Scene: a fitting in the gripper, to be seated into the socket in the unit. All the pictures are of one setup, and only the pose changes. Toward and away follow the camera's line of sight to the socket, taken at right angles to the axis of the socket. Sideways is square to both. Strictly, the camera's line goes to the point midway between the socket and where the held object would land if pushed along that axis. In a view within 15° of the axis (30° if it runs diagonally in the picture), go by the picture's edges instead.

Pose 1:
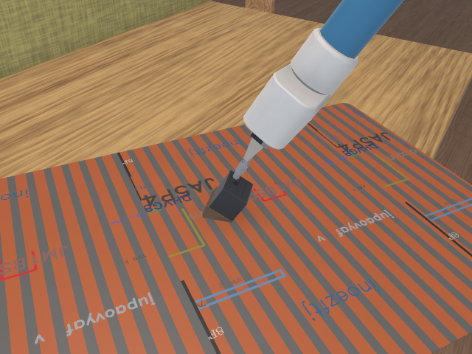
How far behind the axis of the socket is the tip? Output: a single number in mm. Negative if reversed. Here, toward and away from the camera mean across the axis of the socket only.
6.0

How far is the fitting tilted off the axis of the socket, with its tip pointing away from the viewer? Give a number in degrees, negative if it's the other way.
-6.7

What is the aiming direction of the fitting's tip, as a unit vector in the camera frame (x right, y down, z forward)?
[-0.49, 0.72, 0.50]

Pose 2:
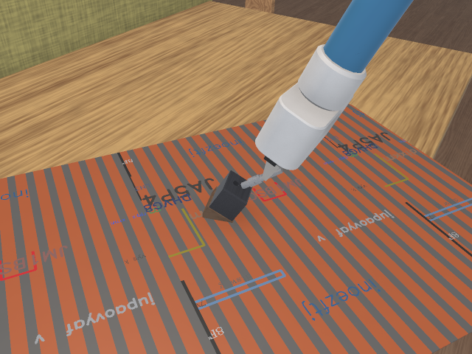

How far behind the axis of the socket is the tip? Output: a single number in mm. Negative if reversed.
-1.9

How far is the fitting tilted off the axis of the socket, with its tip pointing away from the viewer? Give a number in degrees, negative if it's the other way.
-20.3

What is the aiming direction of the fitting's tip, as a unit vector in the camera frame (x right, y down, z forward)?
[-0.89, 0.38, 0.26]

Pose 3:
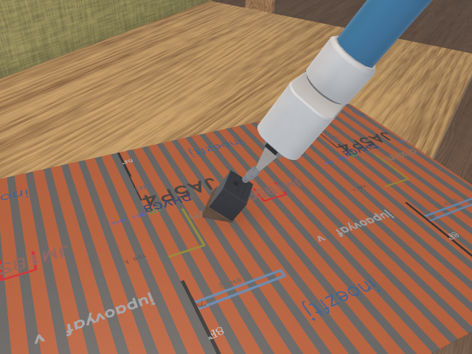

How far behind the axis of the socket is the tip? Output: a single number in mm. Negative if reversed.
5.1

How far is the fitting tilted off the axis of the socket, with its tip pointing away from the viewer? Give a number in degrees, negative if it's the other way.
3.6

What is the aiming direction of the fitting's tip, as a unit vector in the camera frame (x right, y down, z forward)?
[-0.58, 0.51, 0.64]

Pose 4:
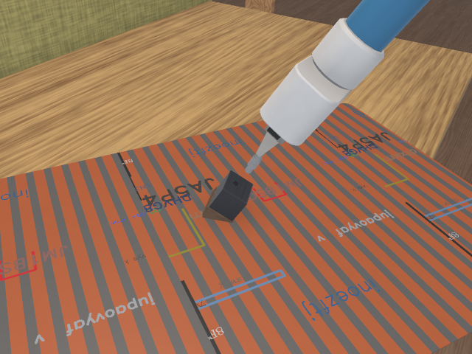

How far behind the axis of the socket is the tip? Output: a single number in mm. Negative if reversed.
-0.1

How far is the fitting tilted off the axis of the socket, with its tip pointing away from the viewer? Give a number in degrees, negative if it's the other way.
1.7

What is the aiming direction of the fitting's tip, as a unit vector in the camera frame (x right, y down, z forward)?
[-0.46, 0.64, 0.62]

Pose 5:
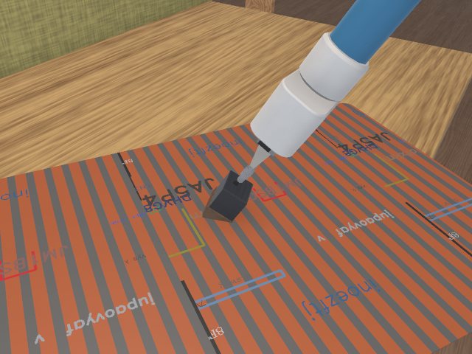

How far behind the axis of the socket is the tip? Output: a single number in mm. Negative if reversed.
-0.2

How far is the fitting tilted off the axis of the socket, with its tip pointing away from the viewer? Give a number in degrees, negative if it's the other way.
0.8

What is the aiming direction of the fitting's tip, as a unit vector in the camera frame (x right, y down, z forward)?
[-0.54, 0.59, 0.61]

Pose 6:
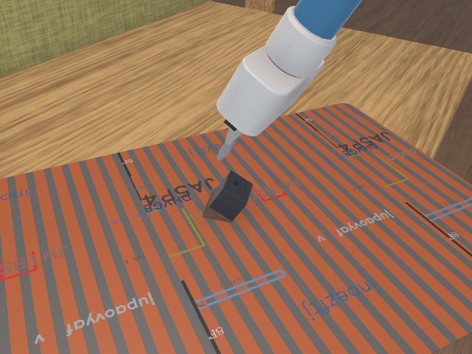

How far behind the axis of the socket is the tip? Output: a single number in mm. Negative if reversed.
4.5

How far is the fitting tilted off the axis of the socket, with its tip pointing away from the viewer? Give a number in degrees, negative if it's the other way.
6.2

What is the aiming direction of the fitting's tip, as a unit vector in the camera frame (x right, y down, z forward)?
[-0.45, 0.58, 0.68]

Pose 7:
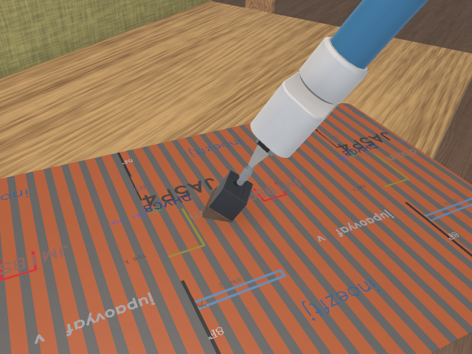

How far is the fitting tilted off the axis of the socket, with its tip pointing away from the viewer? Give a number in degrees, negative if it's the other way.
-8.1

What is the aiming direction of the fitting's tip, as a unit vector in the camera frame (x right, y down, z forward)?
[-0.50, 0.72, 0.48]

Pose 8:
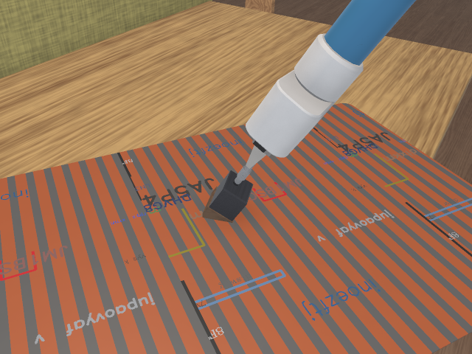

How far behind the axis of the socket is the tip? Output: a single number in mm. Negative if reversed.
0.0

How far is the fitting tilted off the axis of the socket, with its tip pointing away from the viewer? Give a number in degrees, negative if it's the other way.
0.0

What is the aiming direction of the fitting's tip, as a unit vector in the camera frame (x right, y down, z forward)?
[-0.50, 0.63, 0.60]
